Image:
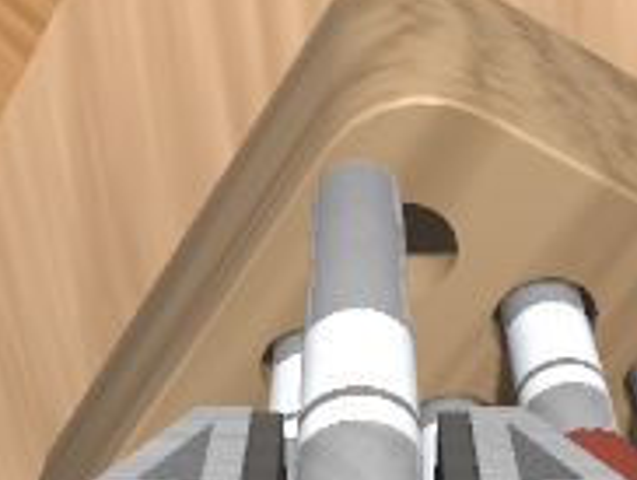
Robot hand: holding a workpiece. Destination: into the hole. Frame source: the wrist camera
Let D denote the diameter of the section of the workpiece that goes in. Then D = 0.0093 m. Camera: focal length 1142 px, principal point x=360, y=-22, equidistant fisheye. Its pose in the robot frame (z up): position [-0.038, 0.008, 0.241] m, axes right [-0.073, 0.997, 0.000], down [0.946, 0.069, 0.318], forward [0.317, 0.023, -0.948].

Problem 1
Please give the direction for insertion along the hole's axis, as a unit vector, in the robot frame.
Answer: [0.00, 0.00, -1.00]
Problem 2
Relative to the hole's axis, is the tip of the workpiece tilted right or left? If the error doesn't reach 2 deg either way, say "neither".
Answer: neither
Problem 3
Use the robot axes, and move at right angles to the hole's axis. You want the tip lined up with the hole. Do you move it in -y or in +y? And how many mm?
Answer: +y, 5 mm
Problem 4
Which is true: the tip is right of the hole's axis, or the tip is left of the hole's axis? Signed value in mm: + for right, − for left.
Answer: -5
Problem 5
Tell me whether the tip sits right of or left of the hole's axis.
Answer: Left
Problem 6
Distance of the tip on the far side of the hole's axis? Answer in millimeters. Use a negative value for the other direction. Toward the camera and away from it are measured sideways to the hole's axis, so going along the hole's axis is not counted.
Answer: -7
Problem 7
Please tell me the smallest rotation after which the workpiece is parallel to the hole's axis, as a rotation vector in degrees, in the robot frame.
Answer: [0, 1, 0]
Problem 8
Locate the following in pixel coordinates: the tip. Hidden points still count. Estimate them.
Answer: x=357, y=194
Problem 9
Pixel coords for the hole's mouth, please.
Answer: x=401, y=251
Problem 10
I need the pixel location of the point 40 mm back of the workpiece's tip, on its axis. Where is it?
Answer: x=359, y=446
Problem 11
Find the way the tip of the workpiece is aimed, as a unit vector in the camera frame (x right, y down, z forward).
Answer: [-0.01, -0.31, 0.95]
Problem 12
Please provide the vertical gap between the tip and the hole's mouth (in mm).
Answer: 0 mm
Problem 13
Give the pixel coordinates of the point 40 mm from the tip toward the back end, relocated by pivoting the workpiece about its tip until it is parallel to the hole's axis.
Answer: x=355, y=450
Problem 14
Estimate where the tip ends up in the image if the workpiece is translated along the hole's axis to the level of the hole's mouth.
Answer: x=357, y=193
